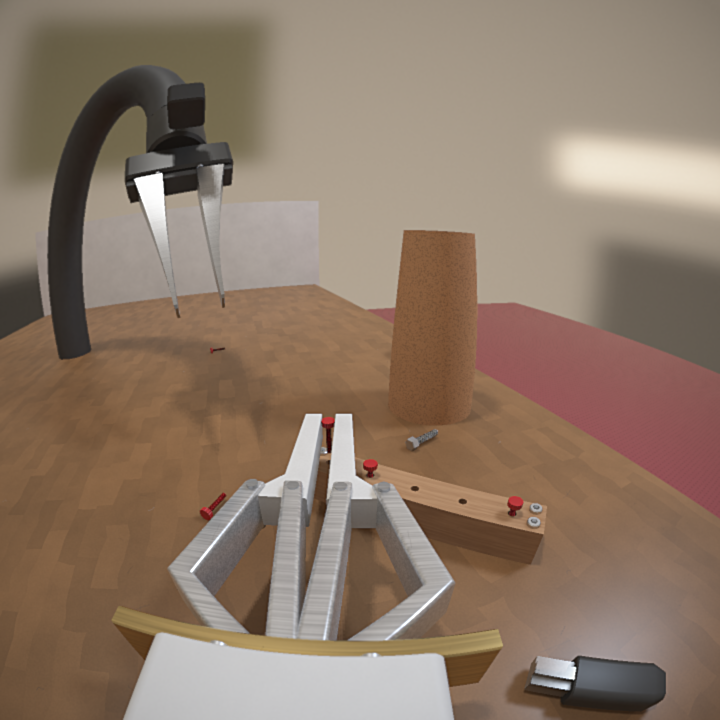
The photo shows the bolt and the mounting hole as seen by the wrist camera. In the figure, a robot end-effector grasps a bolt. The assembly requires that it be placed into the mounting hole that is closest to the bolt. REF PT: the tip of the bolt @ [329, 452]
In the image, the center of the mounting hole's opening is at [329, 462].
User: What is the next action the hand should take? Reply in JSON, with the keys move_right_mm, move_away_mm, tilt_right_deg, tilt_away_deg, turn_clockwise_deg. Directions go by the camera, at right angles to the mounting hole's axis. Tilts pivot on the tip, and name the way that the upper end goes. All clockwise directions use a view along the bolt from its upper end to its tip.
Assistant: {"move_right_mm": -0.2, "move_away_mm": 0.4, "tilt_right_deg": 0, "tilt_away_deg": 0, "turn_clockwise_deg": 0}
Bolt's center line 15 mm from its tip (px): [328, 427]
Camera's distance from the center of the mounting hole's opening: 19.6 cm
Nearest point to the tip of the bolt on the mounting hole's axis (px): [329, 451]
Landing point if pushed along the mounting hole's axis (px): [329, 462]
